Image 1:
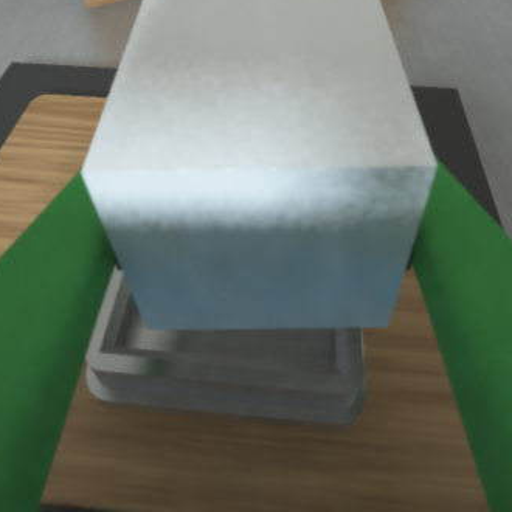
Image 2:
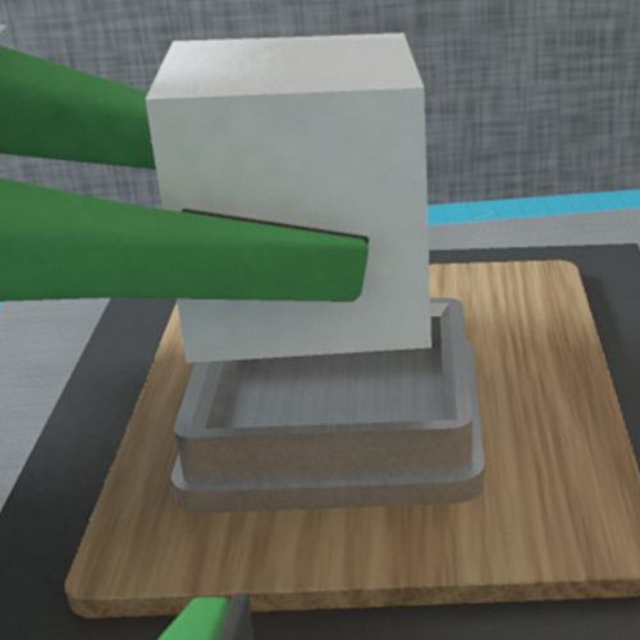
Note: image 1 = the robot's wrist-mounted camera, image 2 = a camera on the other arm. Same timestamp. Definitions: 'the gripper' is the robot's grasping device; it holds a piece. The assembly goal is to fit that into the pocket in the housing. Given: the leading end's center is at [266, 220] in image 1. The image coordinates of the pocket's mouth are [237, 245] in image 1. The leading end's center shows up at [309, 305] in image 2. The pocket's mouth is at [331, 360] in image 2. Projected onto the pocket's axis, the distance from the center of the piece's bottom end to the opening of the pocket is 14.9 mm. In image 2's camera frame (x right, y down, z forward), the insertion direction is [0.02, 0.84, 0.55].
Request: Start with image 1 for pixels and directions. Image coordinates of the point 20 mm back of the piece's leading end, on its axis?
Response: [263, 156]
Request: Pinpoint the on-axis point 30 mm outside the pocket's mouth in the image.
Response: [232, 161]
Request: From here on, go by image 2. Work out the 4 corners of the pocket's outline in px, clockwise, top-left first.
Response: [234, 314], [440, 307], [445, 414], [202, 422]
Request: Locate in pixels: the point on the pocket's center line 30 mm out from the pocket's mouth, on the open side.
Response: [317, 213]
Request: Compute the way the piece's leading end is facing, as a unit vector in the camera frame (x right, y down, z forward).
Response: [0.01, 0.86, 0.52]
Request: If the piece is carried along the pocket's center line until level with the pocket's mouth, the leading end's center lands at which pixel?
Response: [317, 377]
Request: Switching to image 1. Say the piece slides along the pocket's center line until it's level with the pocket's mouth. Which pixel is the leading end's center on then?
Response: [265, 257]
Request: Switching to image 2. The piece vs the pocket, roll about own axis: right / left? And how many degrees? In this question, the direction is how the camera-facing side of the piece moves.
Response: 5° right
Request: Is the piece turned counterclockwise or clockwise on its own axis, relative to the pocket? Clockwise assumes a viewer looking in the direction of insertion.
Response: counterclockwise
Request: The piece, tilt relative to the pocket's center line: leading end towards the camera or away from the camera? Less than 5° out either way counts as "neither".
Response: neither
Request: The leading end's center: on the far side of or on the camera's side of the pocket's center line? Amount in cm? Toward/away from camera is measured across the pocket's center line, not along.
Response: 0.6 cm to the camera's side
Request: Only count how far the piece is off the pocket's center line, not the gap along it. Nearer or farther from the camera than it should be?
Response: nearer
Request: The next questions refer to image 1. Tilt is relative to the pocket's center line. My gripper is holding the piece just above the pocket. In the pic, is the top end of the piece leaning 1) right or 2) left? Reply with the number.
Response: 2
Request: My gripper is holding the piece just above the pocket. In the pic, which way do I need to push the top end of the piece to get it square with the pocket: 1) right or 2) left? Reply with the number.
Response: 1
